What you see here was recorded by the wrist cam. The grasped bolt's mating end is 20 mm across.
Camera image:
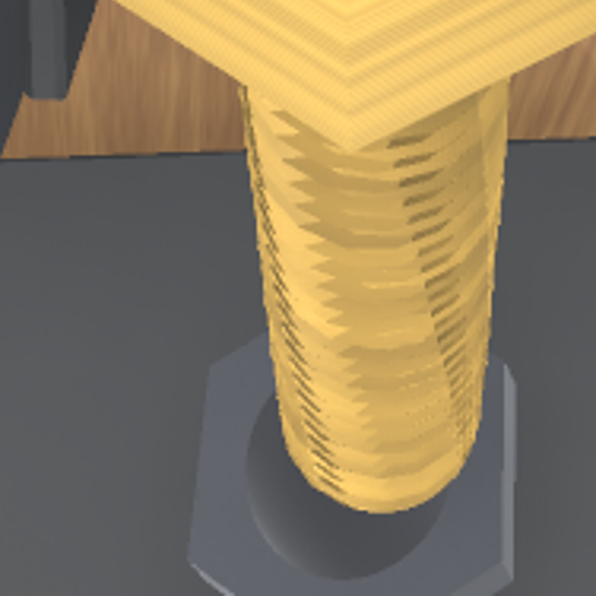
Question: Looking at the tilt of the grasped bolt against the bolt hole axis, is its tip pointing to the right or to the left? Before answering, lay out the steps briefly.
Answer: Tip at (381, 405)
50 mm back along its center line: (377, 192)
If it were straight, that would be at (252, 187)
The difference has a component of 122.7 px to the right
At about 12.13 px/mm, that's 122.7 / 12.13 = 10.1 mm
Its back end leans asin(10.1 / 50) = 12° that way, so its tip points to the left
=> left
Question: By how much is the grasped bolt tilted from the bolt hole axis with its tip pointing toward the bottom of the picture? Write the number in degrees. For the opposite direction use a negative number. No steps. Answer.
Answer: -1
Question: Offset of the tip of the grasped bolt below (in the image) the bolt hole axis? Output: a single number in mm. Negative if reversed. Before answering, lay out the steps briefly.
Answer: Tip at (381, 405), bolt hole at (348, 459)
Gap along the axis ≈ 3.5 mm
Pushed straight in, it lands at (388, 417)
Its miss has a component of 38.3 px toward the top of the picture
Scale that way ≈ 10.92 px/mm
Offset = 38.3 / 10.92 = 3.5 mm
=> -3.5
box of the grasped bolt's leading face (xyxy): [289, 310, 472, 507]
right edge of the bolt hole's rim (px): (453, 451)
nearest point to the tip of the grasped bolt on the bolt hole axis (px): (340, 447)
